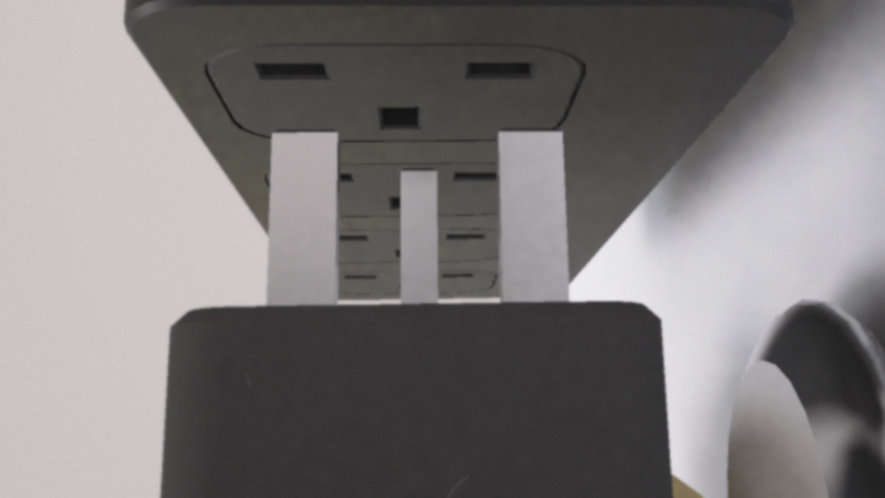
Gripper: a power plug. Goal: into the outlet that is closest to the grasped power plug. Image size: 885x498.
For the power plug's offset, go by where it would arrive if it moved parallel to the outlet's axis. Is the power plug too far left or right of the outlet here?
right

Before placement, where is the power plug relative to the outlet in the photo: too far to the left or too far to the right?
It's too far to the right.

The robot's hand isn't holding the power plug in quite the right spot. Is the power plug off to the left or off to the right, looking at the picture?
It's off to the right.

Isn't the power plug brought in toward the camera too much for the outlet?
Yes
